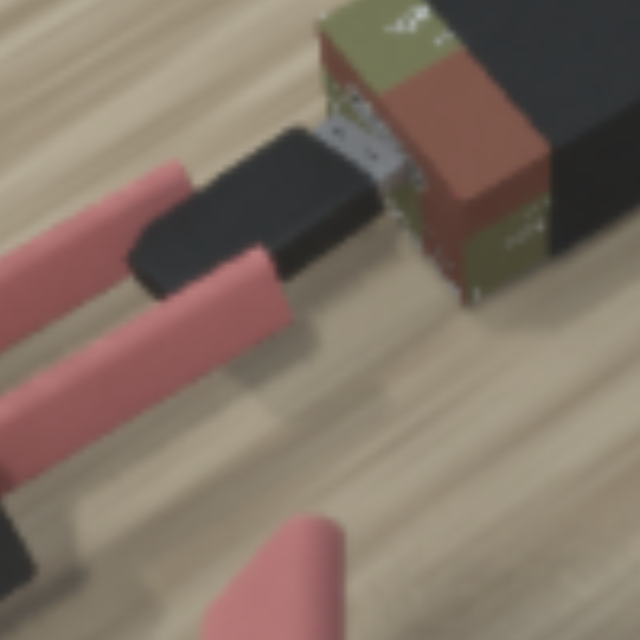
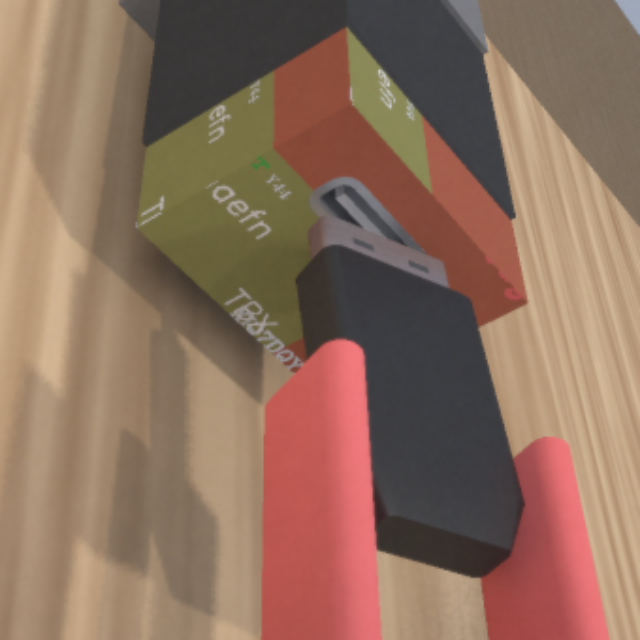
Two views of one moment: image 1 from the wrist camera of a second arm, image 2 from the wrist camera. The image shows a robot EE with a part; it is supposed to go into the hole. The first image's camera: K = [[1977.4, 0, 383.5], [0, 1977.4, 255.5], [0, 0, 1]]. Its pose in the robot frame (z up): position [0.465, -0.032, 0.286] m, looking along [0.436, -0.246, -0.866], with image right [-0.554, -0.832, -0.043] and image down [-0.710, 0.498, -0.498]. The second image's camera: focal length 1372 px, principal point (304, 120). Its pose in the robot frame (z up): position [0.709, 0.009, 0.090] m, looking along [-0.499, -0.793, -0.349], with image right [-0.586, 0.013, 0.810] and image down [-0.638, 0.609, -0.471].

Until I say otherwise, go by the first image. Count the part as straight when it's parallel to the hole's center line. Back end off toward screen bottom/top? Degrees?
Toward screen bottom, 4°
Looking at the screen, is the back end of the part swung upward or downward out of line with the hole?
downward
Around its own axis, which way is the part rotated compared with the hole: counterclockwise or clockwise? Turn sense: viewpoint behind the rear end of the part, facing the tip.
Counterclockwise
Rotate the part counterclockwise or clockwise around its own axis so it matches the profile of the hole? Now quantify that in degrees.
20 deg clockwise
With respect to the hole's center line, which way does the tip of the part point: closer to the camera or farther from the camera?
Farther
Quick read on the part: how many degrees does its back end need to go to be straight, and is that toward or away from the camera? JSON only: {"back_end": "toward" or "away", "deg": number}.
{"back_end": "away", "deg": 5}
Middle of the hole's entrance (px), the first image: (386, 138)
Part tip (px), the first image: (374, 143)
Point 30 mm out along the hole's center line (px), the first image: (219, 234)
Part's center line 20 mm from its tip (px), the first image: (271, 214)
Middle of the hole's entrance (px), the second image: (375, 237)
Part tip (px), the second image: (376, 248)
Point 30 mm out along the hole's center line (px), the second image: (390, 429)
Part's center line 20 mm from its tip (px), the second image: (402, 378)
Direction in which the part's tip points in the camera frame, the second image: [-0.11, -0.65, 0.75]
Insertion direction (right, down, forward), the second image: [-0.01, -0.61, 0.79]
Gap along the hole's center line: 2 mm
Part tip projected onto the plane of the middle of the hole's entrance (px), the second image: (375, 236)
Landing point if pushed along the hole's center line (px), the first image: (385, 137)
